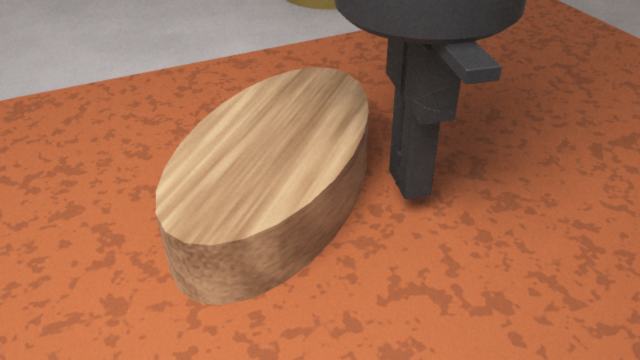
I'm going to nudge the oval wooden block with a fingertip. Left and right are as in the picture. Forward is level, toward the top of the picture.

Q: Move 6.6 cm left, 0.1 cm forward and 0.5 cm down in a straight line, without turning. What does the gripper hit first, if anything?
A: The oval wooden block
